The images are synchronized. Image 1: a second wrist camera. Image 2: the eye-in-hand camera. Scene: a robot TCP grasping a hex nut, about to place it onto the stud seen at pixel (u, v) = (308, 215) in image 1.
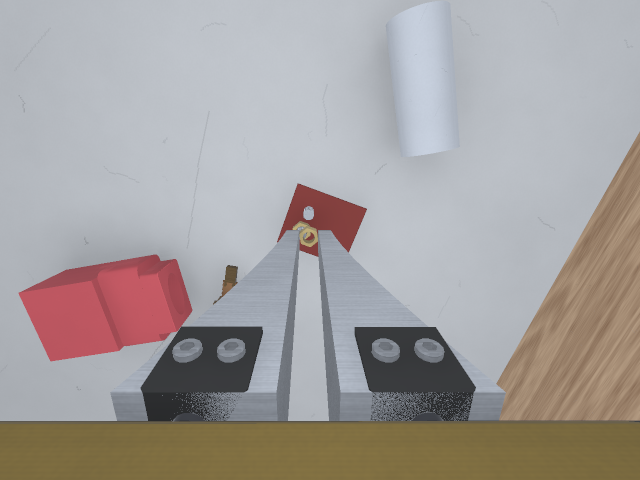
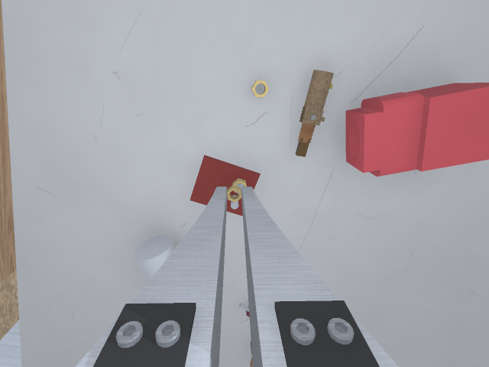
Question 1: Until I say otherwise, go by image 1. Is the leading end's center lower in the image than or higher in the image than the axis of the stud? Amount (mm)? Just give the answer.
Lower, 11 mm
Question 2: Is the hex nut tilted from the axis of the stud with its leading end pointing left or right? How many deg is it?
Left, 1°
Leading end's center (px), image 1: (308, 234)
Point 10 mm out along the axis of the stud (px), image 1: (308, 219)
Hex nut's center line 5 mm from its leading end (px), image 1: (308, 237)
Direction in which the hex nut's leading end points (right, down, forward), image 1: [0.00, -0.30, 0.95]
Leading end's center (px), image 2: (234, 192)
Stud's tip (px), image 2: (234, 205)
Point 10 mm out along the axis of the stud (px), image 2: (234, 212)
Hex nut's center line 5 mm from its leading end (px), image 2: (234, 194)
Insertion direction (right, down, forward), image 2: [-0.03, -0.37, 0.93]
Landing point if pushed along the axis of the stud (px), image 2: (234, 191)
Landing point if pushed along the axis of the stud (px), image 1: (308, 234)
